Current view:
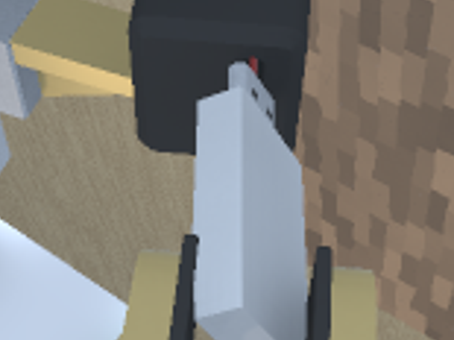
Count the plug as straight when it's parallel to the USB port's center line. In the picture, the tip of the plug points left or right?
left
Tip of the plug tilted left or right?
Left
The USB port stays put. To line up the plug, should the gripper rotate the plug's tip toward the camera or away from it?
Rotate the tip 3.4° toward the camera.
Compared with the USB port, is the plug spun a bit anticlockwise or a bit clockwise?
anticlockwise
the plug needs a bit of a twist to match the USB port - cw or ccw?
cw
